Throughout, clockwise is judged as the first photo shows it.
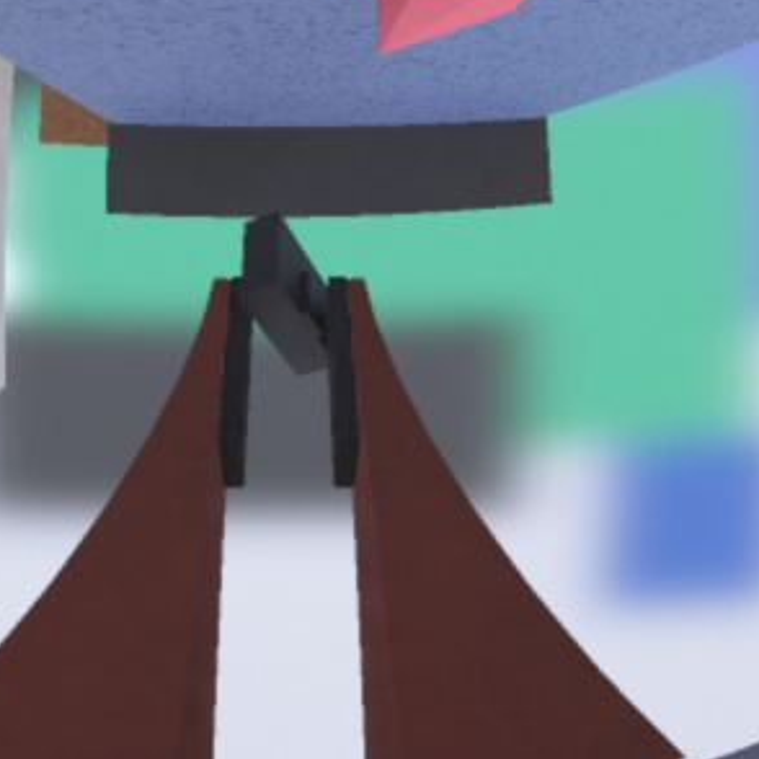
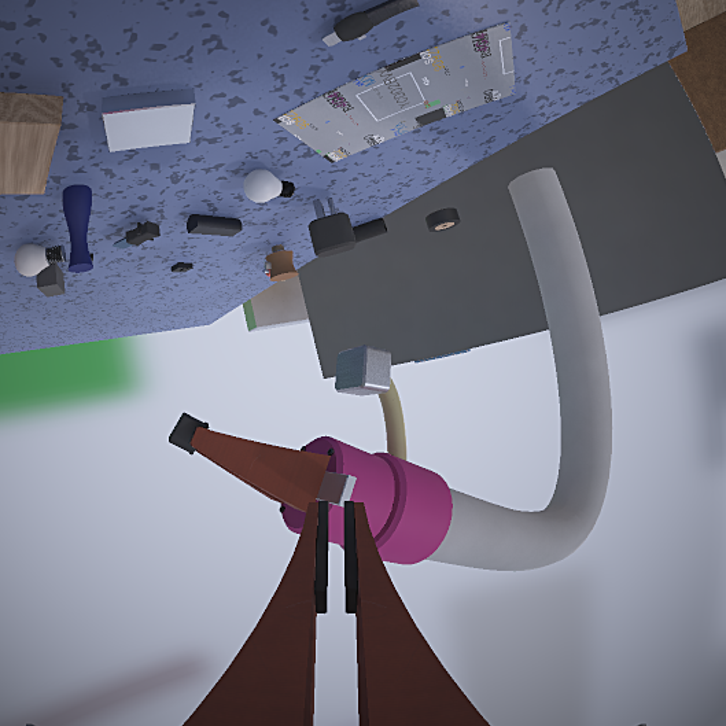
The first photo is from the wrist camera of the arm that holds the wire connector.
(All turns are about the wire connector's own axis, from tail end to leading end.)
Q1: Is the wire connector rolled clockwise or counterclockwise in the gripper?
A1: counterclockwise
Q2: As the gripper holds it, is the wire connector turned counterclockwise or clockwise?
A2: counterclockwise
